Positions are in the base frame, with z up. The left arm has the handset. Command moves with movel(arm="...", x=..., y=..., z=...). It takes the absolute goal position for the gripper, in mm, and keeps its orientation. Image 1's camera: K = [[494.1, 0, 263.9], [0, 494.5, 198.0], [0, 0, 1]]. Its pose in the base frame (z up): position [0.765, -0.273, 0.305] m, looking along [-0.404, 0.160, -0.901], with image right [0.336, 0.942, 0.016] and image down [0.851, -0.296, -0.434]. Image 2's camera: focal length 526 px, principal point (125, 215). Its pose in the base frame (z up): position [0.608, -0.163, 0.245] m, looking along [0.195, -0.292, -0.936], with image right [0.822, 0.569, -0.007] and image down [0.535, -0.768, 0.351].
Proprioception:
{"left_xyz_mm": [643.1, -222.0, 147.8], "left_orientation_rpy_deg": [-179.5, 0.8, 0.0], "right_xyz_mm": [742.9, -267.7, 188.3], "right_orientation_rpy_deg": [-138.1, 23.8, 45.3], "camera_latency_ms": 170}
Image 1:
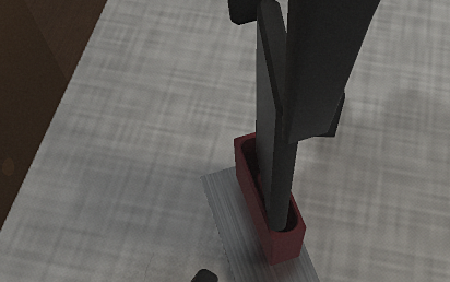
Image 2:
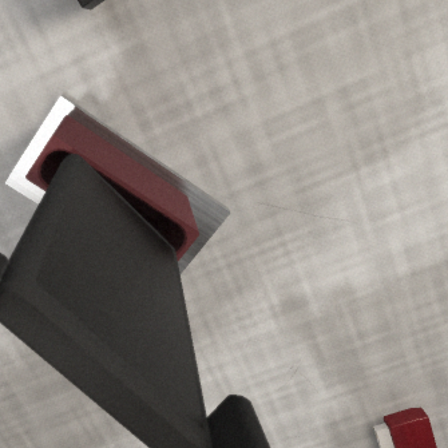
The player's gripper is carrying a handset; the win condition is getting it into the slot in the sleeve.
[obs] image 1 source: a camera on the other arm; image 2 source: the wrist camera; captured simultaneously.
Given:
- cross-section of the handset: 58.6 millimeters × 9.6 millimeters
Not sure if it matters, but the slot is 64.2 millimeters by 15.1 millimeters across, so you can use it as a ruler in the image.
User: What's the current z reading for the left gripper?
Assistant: 147.8 mm
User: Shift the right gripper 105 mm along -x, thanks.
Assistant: movel(arm="right", x=637.9, y=-267.7, z=188.3)
